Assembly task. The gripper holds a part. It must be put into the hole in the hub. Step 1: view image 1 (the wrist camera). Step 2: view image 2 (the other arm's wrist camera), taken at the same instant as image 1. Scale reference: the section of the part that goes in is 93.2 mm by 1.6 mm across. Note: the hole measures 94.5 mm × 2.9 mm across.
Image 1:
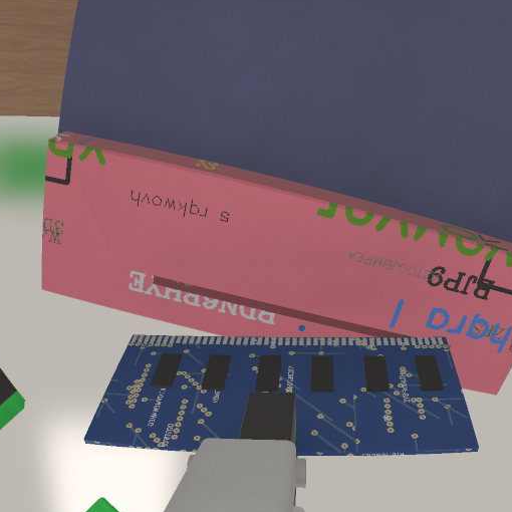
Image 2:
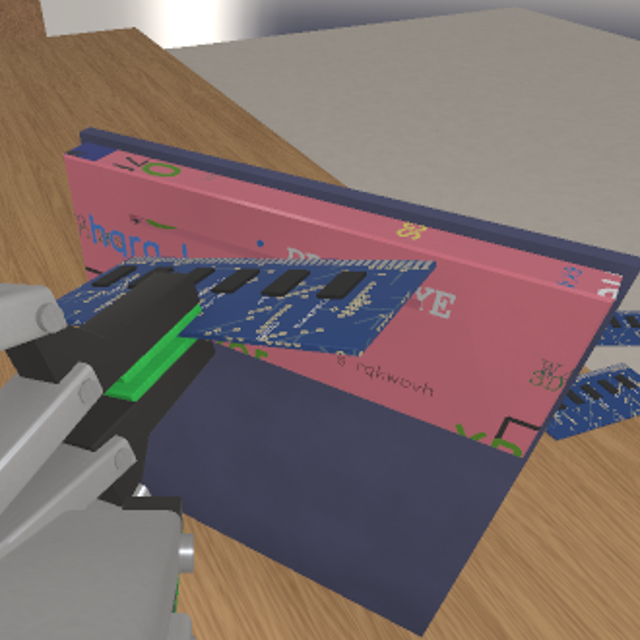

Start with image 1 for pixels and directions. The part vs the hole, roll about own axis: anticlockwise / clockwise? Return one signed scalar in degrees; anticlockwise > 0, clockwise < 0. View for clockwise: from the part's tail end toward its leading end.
+15
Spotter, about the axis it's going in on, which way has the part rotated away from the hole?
Counterclockwise
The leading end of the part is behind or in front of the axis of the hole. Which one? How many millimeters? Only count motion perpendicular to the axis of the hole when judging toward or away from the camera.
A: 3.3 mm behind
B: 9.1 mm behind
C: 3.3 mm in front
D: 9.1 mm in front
A
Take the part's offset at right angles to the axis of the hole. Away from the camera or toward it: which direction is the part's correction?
Toward the camera.
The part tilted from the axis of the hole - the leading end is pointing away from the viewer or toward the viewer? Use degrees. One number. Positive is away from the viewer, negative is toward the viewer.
-4
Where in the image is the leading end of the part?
(286,339)
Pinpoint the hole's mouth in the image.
(305,316)
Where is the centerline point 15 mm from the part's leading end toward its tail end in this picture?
(282,372)
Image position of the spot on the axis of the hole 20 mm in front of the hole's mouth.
(303,353)
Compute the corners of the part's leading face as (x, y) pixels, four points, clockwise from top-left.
(140,334), (437,336), (437,340), (141,338)
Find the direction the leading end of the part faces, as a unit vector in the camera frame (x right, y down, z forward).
[0.01, -0.52, 0.85]
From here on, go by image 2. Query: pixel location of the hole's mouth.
(259,257)
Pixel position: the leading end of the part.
(259,261)
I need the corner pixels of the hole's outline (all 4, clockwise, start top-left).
(131,214), (417,299), (414,309), (133,223)
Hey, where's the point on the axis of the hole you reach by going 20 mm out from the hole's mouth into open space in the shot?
(222,289)
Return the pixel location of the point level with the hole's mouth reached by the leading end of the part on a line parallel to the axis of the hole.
(274,247)
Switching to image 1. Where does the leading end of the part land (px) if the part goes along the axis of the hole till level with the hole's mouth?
(287,324)
